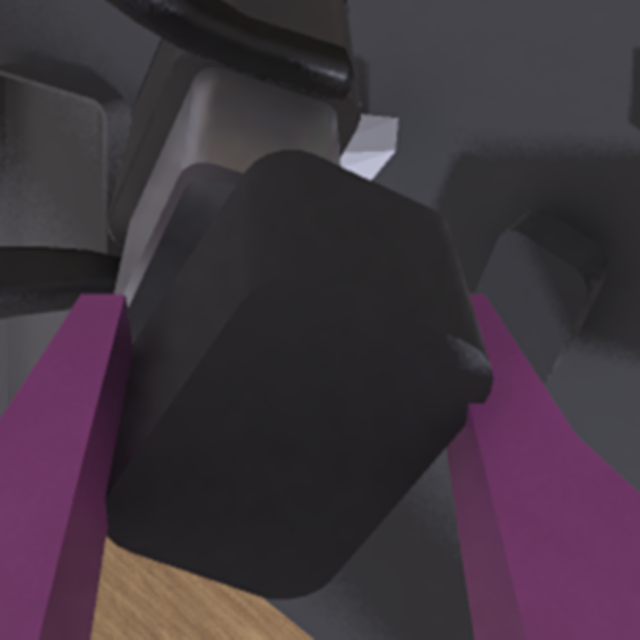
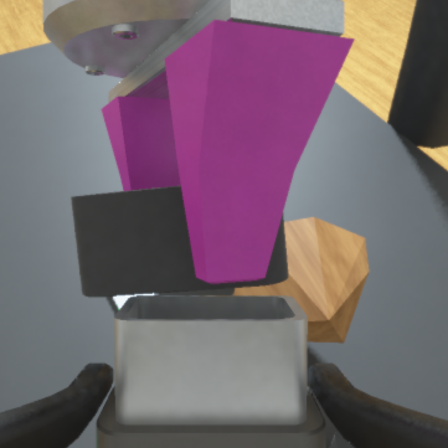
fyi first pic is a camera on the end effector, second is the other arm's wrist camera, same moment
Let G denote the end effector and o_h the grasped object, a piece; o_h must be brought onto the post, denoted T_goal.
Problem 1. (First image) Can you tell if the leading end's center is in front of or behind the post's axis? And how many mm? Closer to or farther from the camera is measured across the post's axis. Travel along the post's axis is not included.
In front, 2.0 mm
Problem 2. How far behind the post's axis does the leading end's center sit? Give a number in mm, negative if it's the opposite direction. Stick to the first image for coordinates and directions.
-2.0
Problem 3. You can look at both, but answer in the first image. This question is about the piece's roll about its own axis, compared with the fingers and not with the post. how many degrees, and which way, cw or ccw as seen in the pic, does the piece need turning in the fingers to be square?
29.4° ccw
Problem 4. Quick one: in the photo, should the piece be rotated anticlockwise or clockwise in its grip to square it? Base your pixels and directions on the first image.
It should be rotated anticlockwise in its grip.
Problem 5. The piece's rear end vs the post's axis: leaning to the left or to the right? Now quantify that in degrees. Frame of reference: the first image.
Right, 1.0°
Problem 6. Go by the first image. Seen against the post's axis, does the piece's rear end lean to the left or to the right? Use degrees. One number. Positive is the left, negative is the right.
-1.0
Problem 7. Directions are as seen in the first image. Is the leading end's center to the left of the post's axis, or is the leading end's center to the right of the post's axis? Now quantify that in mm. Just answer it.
Right, 9.3 mm
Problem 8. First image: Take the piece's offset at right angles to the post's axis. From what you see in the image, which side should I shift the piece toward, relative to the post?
The left
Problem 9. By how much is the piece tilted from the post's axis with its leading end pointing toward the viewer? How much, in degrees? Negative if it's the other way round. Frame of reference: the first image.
-5.5
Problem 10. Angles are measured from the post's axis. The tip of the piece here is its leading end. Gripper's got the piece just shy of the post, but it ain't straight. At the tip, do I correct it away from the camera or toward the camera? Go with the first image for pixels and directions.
Toward
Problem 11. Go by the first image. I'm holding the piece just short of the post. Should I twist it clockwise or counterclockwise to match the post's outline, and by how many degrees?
Counterclockwise, 7.0 degrees.
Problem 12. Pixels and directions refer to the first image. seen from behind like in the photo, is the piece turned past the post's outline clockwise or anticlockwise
clockwise
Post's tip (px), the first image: (220, 280)
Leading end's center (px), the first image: (284, 303)
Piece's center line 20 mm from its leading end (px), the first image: (288, 435)
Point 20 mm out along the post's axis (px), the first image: (209, 412)
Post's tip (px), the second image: (210, 306)
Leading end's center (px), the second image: (189, 277)
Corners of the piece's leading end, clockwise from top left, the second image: (72, 299), (115, 272), (285, 259), (290, 284)
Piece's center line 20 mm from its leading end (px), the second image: (181, 195)
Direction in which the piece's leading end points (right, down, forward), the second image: [0.10, 0.99, 0.07]
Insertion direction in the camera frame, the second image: [0.00, 1.00, 0.05]
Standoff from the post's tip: 5.2 mm
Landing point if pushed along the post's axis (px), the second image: (190, 298)
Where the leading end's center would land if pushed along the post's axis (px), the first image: (284, 272)
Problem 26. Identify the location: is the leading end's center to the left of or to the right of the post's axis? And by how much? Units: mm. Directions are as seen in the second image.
Left, 4.9 mm
